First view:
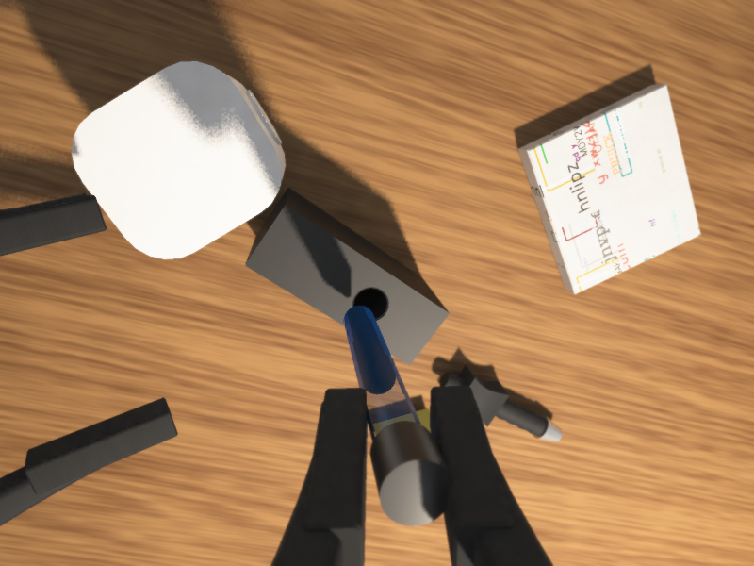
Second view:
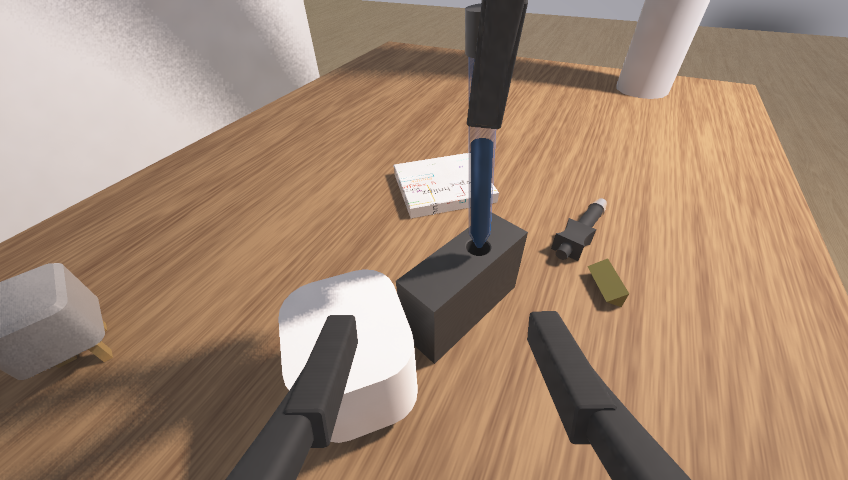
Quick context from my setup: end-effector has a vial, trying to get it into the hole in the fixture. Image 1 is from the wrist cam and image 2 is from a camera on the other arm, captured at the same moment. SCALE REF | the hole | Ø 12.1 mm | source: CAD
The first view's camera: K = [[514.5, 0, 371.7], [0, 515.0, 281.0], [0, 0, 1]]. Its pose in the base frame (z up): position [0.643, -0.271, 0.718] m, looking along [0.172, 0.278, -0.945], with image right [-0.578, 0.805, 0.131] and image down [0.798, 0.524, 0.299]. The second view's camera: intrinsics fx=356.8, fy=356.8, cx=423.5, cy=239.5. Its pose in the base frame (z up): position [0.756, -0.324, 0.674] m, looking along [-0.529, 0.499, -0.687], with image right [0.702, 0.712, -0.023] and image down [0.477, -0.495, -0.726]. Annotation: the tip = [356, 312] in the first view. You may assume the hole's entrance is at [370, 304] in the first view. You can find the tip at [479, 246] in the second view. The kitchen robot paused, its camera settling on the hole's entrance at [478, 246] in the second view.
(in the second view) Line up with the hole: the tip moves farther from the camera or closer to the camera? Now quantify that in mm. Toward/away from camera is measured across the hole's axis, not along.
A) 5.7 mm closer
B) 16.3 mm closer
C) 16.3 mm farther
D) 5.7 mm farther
D
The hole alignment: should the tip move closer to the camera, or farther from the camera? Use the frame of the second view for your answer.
farther
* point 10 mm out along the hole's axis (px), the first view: [374, 314]
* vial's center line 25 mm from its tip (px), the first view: [364, 336]
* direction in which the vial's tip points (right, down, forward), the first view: [-0.13, -0.24, 0.96]
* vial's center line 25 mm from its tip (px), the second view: [480, 205]
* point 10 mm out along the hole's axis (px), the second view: [479, 231]
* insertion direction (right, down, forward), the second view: [0.02, 0.73, 0.69]
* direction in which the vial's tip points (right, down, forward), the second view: [0.09, 0.73, 0.68]
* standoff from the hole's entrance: 5.8 mm
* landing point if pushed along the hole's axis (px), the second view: [478, 254]
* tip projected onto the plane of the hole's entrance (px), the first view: [354, 306]
